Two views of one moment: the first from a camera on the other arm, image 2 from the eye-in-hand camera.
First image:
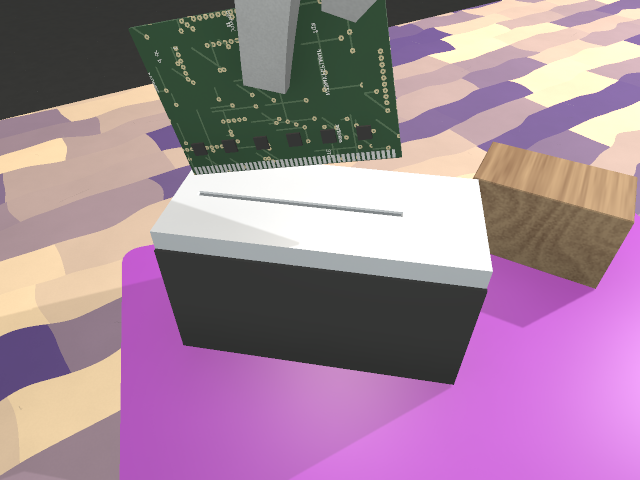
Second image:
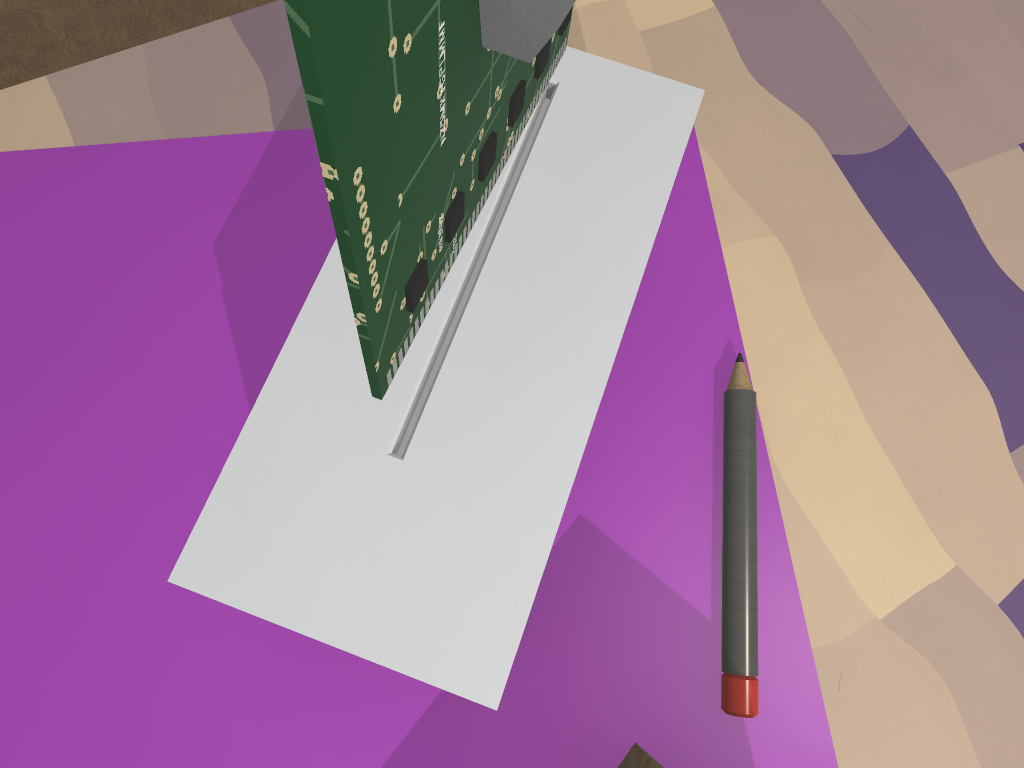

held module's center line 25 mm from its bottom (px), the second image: (494, 71)
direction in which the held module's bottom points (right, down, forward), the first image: [0.21, 0.74, 0.64]
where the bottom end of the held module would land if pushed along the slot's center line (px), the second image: (486, 243)
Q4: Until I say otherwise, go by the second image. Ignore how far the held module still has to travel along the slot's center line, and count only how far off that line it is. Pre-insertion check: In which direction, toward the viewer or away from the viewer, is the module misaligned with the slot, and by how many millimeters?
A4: Away from the viewer, 1.7 mm
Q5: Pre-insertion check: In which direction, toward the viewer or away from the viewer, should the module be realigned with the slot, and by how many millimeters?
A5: Toward the viewer, 1.7 mm
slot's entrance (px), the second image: (481, 250)
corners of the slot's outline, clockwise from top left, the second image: (545, 85), (553, 88), (404, 447), (394, 443)
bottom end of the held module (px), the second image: (486, 192)
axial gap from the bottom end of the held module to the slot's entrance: 18.9 mm
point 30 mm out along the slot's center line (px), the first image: (295, 143)
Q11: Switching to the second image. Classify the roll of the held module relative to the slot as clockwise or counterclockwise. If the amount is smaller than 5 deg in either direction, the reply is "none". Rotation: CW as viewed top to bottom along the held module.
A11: none
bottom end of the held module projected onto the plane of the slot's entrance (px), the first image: (293, 202)
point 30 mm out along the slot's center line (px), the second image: (479, 164)
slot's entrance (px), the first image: (297, 203)
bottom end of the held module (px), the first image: (292, 165)
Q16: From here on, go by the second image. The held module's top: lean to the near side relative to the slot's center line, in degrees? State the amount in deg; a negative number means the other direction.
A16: -12
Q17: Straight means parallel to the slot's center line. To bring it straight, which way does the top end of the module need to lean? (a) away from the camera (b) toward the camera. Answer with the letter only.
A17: b
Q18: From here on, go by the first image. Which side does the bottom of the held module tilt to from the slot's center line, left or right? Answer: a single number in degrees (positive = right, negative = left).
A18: 12
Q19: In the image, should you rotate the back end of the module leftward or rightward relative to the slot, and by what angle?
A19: Rightward, 12°
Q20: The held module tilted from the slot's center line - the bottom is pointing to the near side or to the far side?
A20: near side
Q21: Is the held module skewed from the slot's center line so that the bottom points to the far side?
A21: no
